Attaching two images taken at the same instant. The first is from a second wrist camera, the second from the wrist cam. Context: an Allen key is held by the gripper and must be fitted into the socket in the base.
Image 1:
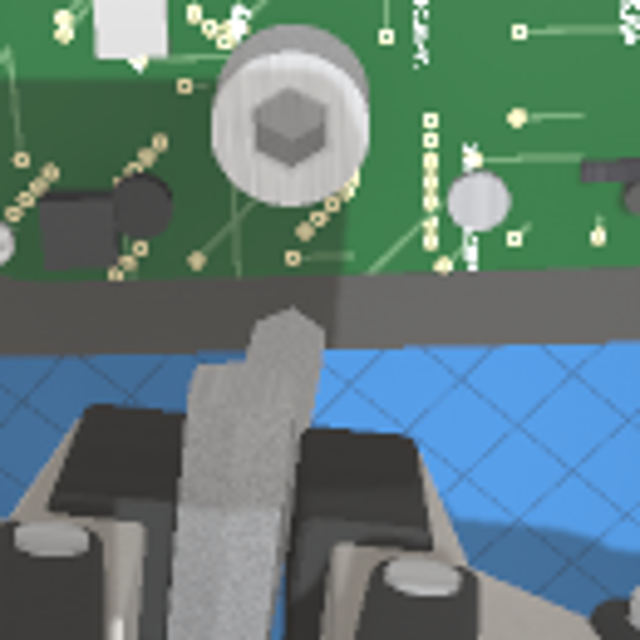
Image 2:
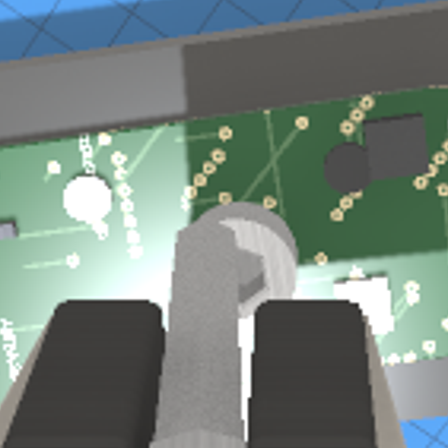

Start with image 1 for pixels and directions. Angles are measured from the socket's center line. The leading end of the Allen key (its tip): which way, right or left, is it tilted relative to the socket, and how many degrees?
Right, 4°

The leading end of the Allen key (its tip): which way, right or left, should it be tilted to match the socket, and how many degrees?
Left, 4°

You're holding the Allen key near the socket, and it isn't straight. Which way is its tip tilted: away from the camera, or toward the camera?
away

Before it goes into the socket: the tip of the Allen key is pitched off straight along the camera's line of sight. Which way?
Away from the lens

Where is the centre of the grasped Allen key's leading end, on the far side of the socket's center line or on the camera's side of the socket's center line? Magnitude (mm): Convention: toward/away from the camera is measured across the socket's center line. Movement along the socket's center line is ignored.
12 mm to the far side

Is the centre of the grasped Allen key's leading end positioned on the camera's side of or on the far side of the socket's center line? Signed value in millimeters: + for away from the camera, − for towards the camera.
12

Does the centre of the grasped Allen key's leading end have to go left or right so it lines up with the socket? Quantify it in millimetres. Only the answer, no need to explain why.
1 mm left

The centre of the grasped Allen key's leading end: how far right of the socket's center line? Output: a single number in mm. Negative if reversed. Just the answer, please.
1

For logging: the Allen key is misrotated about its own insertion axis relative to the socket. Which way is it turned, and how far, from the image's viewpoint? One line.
clockwise 8 degrees

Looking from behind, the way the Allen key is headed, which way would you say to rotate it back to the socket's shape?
Counterclockwise.
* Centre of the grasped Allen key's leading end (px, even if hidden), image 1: (289,343)
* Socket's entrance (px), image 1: (290,130)
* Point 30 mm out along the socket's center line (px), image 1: (281,240)
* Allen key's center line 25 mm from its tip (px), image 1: (262,455)
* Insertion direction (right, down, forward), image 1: [0.05, -0.50, 0.87]
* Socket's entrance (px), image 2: (236,277)
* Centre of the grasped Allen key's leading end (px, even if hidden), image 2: (206,246)
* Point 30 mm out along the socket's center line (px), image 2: (222,355)
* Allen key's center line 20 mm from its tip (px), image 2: (204,312)
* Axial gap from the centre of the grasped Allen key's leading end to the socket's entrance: 26 mm
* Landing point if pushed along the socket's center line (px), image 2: (221,193)
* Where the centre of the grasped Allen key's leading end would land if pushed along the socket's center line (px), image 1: (295,238)

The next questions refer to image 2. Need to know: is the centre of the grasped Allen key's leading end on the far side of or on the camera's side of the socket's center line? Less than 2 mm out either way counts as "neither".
Camera's side

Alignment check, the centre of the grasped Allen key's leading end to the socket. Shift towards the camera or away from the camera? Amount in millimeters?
11 mm away
